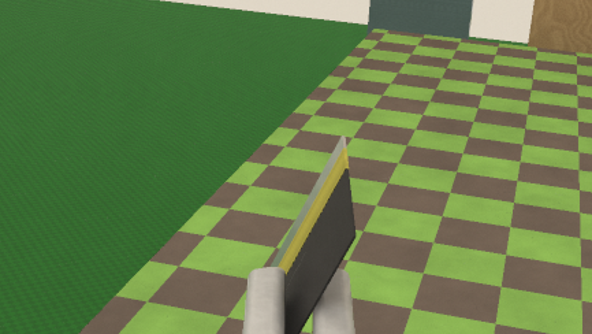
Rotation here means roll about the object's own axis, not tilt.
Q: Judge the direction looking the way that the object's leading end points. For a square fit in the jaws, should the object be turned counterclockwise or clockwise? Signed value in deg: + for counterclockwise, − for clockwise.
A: 26

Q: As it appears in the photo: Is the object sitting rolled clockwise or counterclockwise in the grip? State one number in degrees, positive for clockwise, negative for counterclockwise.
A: 26

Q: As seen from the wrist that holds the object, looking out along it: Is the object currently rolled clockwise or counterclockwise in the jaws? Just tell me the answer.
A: Clockwise
